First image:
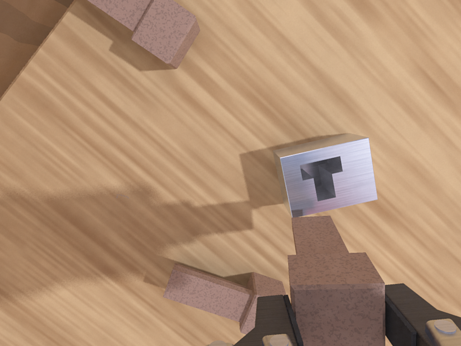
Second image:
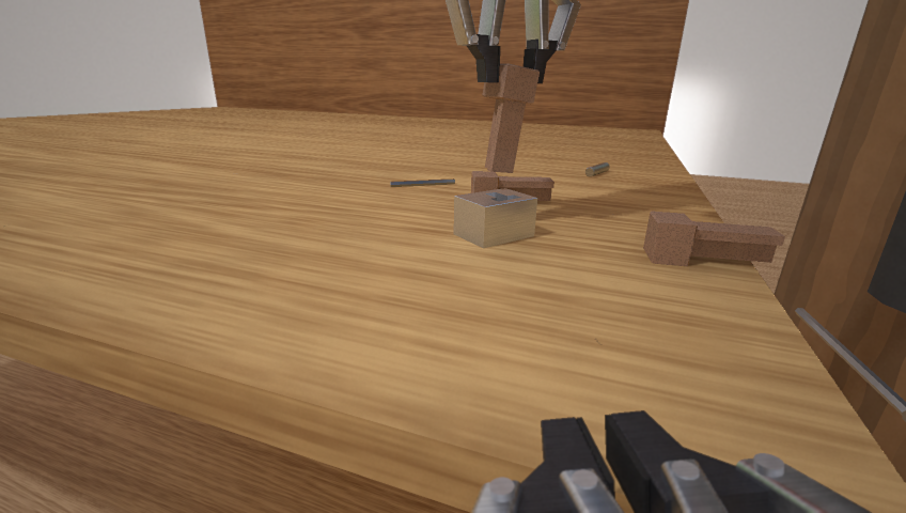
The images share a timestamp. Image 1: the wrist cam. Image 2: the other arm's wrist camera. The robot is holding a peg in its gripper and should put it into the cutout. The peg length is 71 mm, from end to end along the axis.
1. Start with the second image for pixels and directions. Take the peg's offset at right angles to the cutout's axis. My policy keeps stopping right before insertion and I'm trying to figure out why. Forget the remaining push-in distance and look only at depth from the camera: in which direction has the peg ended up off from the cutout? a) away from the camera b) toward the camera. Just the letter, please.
a
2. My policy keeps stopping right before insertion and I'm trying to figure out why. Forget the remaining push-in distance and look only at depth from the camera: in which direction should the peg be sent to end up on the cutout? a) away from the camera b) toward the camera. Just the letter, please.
b
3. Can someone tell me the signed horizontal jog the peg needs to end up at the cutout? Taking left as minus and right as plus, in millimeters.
+4.3 mm
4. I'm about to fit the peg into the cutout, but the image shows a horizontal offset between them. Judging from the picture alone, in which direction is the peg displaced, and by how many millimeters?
Left, 4.3 mm.
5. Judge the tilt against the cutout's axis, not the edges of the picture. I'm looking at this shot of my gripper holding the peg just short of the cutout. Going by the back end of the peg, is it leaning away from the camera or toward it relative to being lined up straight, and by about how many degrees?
Away from the camera, 4°
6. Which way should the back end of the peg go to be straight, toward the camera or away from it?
Toward the camera, by 4°.
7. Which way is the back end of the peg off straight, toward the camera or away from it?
Away from the camera, by 4°.
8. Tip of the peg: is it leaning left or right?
Left.
